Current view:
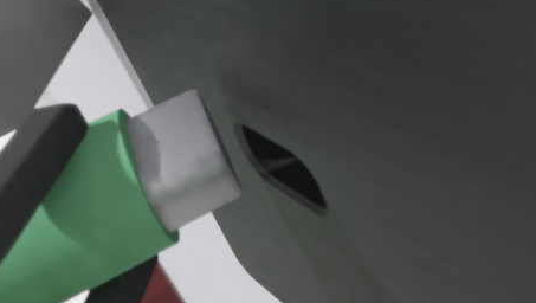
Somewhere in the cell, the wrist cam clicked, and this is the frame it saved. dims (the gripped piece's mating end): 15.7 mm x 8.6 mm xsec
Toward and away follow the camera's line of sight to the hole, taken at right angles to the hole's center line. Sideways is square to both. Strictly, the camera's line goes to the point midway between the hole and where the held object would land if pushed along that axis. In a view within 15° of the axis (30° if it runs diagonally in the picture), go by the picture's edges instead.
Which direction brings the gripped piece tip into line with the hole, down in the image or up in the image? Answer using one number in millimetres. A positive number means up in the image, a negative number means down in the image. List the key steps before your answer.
Tip at (219, 139), hole at (278, 168)
Gap along the axis ≈ 4.4 mm
Pushed straight in, it lands at (247, 117)
Its miss has a component of 58.7 px up in the image
Scale that way ≈ 7.89 px/mm
Offset = 58.7 / 7.89 = 7.4 mm
Answer: -7.4

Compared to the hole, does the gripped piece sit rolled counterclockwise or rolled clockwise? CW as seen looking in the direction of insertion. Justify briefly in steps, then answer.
Across its tip, its midline runs from (206, 115) to (230, 160)
Matched to the hole, that would run from (205, 113) to (231, 163)
So it's rolled about 7° clockwise
Answer: Clockwise

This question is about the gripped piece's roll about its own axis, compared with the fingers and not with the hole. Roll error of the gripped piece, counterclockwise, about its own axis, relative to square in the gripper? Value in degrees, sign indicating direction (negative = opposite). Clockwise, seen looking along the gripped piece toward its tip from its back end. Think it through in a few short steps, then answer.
Across its tip, its midline runs from (206, 115) to (230, 160)
Square in the fingers, that would run from (205, 113) to (231, 163)
So it's rolled about 8° clockwise
Answer: -8

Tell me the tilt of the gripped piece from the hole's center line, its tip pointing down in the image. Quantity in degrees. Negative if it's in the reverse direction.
11

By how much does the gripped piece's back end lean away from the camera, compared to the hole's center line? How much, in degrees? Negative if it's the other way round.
17

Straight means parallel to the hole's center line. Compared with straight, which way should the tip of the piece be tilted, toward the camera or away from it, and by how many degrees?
Away from the camera, 17°
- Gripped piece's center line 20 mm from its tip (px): (52, 221)
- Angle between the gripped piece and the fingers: 64°
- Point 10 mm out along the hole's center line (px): (214, 220)
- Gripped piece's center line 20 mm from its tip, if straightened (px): (62, 254)
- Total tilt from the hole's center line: 21°
